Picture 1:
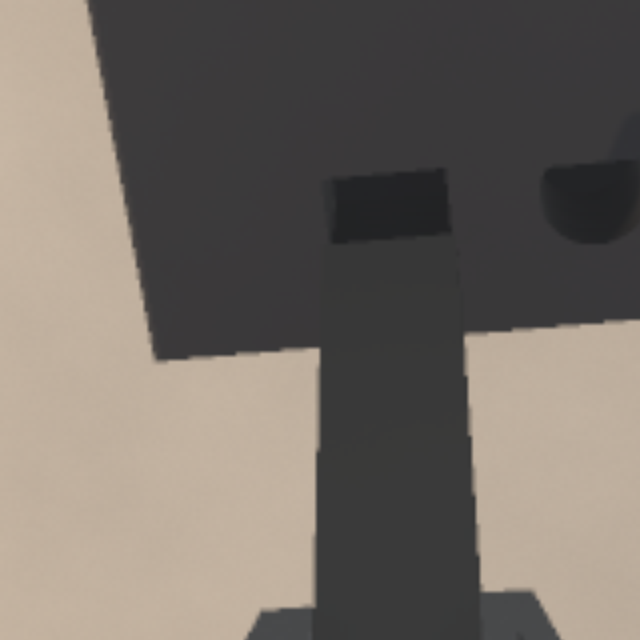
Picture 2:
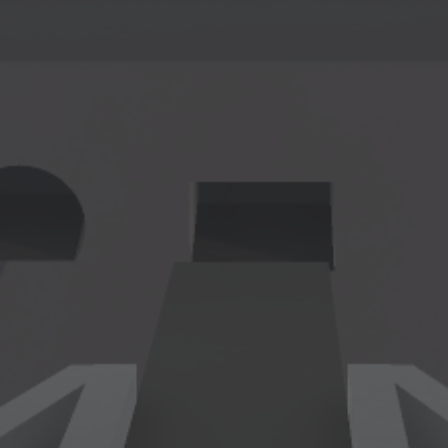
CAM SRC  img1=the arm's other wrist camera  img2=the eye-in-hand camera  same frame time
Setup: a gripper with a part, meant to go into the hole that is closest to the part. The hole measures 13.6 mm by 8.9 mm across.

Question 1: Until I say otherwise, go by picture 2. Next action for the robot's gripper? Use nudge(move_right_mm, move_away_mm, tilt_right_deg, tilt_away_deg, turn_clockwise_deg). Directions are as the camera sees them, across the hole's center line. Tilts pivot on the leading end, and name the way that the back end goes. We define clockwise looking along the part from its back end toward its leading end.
nudge(0.7, -0.4, 0, 15, 0)
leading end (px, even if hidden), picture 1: (392,267)
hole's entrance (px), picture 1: (387,212)
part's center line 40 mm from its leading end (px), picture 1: (399,569)
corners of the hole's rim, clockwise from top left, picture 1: (320,179), (445,168), (452,244), (330,254)
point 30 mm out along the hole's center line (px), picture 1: (384,334)
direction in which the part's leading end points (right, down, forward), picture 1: [-0.02, -0.69, 0.72]
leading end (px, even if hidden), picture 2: (251,310)
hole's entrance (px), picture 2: (262,226)
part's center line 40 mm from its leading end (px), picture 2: (243,437)
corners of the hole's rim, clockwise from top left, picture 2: (189,182), (334,182), (334,270), (190,270)
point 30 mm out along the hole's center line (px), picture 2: (257,390)
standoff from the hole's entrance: 15.9 mm
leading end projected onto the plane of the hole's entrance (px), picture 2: (254,230)
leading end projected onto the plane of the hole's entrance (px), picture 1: (393,207)

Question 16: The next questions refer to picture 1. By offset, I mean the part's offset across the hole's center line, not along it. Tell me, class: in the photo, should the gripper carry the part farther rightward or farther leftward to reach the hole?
It should carry it farther leftward.
